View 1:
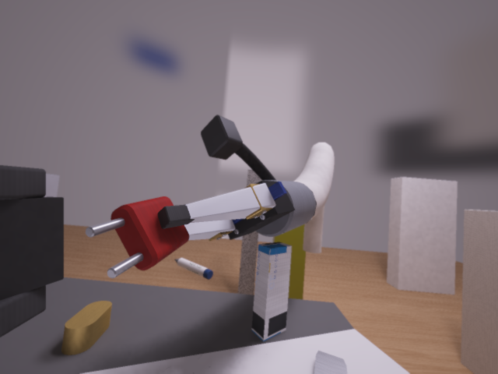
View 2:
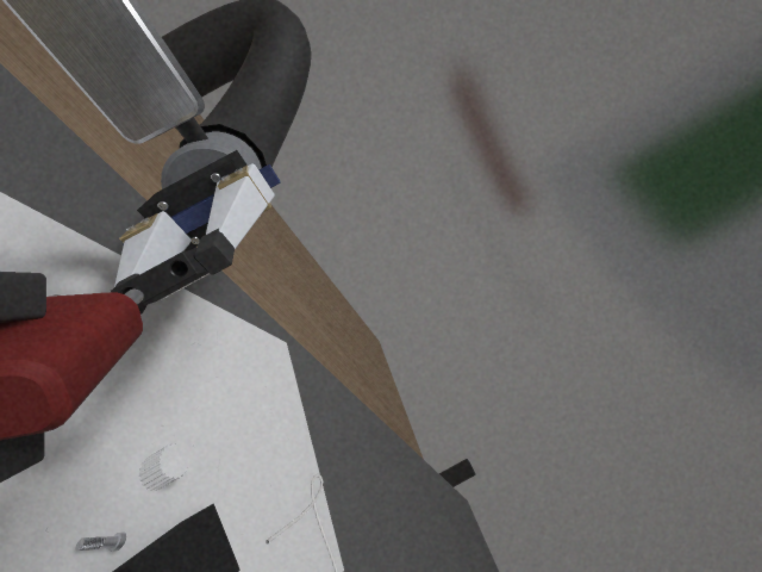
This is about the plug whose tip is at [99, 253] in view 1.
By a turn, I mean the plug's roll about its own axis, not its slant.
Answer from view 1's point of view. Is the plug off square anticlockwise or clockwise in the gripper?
Clockwise
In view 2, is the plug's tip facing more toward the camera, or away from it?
Away
